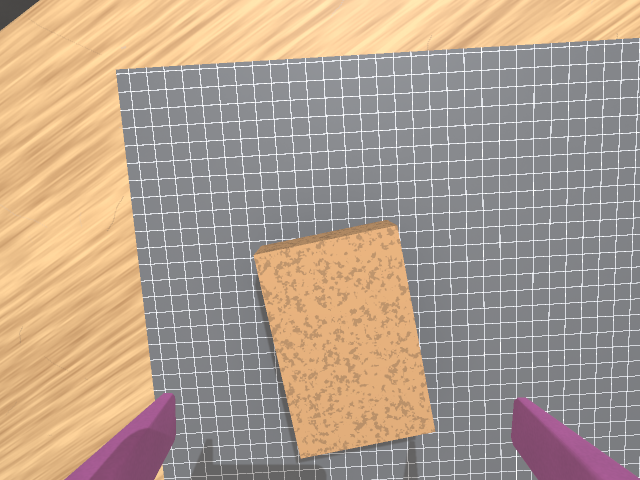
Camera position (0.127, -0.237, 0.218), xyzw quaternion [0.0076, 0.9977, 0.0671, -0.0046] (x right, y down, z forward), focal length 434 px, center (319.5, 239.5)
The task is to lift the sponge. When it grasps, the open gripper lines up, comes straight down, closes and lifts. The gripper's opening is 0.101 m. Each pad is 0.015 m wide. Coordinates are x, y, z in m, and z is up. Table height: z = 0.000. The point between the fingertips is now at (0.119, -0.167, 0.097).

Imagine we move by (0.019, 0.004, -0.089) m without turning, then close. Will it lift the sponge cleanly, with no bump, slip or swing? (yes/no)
no

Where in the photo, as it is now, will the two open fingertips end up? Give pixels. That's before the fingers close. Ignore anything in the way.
(195, 329) and (396, 332)

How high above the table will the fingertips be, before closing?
0.008 m

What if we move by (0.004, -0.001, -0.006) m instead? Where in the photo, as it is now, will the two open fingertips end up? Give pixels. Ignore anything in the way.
(168, 401) and (490, 405)

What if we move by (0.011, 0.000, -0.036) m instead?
(177, 365) and (442, 369)

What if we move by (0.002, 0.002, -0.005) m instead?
(174, 414) and (499, 418)

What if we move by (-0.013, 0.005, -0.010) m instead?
(227, 412) and (537, 416)

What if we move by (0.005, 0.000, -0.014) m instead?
(175, 392) and (479, 396)
